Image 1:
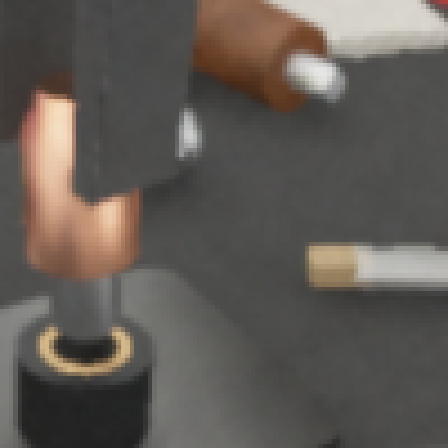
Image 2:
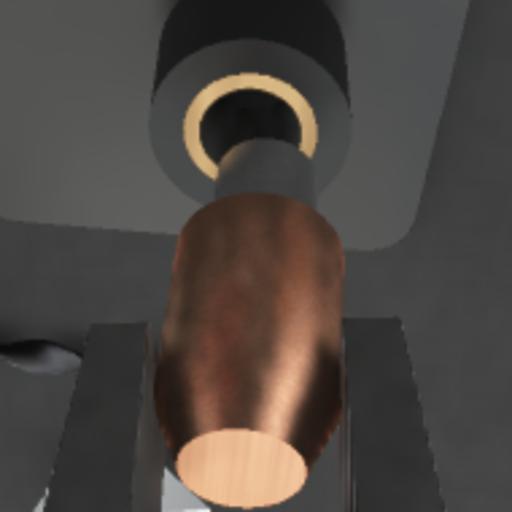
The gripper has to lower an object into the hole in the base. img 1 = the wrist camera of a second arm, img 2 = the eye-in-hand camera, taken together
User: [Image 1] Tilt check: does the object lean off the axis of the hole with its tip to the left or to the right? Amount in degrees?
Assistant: Right, 3 degrees
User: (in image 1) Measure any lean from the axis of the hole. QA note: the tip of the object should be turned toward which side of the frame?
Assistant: Left
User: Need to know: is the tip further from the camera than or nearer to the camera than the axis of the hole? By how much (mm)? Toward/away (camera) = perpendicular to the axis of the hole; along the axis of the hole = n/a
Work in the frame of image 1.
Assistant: Nearer, 2 mm
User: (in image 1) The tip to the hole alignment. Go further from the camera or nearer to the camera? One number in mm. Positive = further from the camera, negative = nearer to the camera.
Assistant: 2
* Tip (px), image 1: (85, 329)
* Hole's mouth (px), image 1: (85, 346)
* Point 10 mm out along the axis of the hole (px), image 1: (86, 293)
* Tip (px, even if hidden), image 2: (268, 172)
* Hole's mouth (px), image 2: (250, 134)
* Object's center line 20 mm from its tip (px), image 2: (256, 302)
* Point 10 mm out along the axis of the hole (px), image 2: (249, 189)
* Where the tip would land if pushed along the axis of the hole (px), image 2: (268, 145)
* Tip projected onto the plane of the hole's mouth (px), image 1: (85, 355)
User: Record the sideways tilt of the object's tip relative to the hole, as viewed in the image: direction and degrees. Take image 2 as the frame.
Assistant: Right, 3°
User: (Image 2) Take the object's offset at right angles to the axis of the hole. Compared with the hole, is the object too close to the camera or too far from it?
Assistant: Too far
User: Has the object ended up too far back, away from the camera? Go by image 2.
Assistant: Yes
